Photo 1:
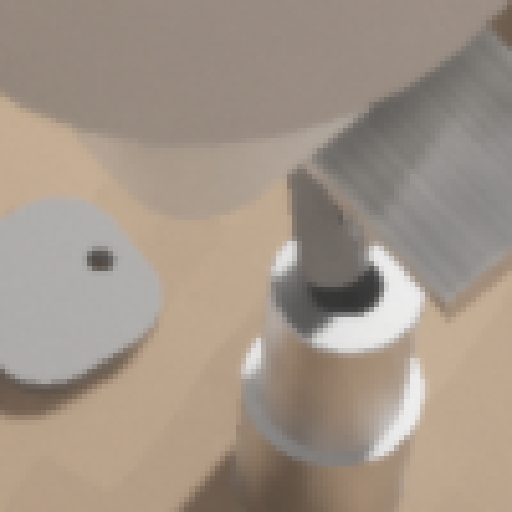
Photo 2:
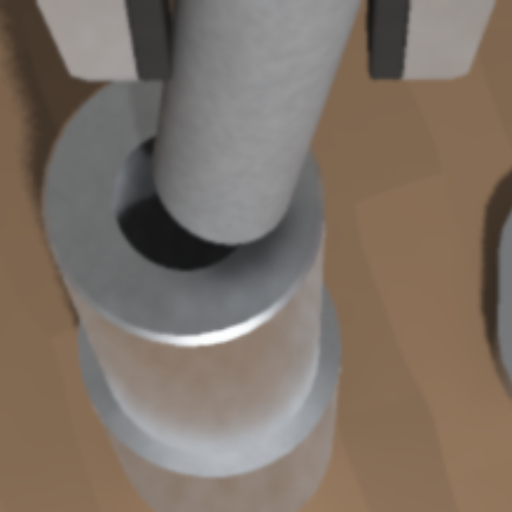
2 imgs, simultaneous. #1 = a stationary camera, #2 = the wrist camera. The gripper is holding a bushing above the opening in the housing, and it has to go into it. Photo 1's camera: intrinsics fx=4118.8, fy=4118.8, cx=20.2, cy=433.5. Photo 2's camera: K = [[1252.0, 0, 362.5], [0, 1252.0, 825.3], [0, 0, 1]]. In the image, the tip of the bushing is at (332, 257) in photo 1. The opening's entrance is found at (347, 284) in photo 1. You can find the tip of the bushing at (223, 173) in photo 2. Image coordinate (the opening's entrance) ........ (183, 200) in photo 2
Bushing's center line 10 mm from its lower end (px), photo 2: (245, 84)
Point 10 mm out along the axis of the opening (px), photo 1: (353, 243)
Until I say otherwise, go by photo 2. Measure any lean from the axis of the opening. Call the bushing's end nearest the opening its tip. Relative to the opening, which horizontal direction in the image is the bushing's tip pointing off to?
Left
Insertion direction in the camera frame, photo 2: [-0.05, 0.00, 1.00]
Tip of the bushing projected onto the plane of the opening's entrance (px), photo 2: (226, 196)
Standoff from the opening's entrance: 3.0 mm
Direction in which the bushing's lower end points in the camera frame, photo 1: [0.12, 0.59, 0.80]
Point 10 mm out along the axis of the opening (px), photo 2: (169, 118)
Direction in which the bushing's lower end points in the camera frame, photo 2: [-0.24, 0.02, 0.97]
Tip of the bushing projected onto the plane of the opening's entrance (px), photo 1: (330, 270)
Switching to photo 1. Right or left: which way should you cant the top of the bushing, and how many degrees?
Right, 8 degrees
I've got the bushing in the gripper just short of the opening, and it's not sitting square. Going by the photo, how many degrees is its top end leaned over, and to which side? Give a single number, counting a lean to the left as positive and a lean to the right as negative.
8°
